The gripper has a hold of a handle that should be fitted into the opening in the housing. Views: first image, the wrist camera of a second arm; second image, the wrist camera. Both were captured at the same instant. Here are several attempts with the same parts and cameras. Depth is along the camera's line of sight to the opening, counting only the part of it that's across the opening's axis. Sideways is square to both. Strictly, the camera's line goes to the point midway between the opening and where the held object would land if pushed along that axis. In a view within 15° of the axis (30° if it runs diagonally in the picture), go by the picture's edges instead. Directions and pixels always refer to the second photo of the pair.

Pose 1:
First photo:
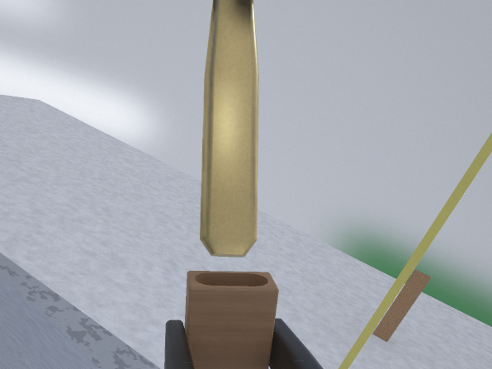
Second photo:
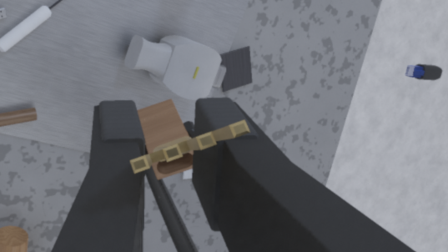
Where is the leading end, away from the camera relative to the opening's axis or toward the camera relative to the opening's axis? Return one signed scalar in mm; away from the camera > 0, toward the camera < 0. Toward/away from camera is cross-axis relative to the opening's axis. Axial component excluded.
-9.0

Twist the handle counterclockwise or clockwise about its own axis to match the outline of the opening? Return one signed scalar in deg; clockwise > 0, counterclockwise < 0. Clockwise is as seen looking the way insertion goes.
1

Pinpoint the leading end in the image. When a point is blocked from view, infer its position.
(170, 149)

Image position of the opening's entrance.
(175, 163)

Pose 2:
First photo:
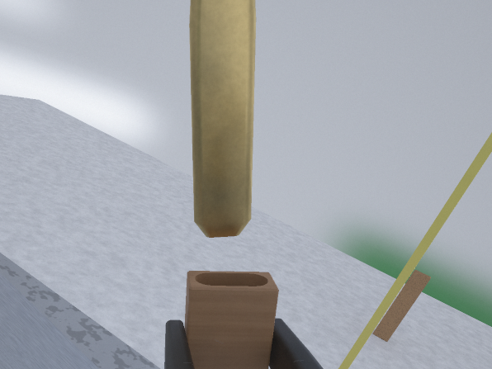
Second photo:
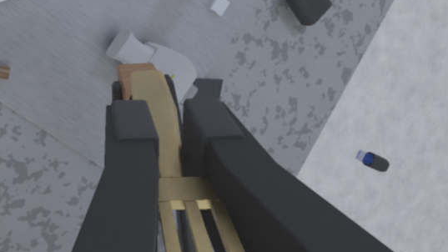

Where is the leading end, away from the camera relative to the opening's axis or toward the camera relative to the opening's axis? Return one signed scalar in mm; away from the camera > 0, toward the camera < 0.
-13.1

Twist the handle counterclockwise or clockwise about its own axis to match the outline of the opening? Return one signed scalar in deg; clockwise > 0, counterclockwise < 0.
1

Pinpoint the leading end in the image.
(146, 73)

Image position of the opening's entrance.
(147, 100)

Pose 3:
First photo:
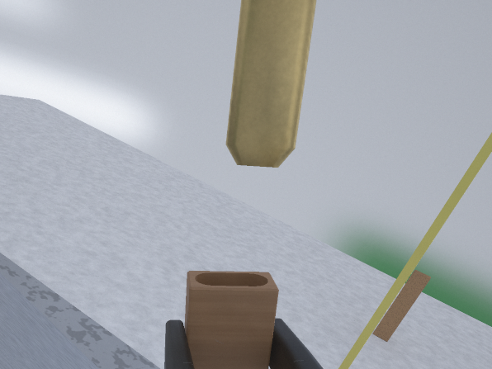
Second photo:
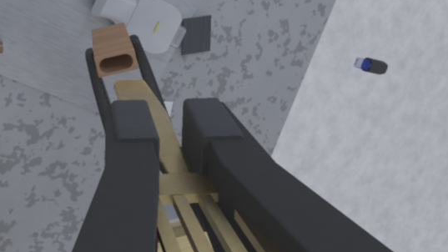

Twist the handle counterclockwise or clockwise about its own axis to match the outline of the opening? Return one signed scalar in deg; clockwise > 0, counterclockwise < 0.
-12

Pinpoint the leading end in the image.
(128, 83)

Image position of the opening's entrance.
(116, 63)
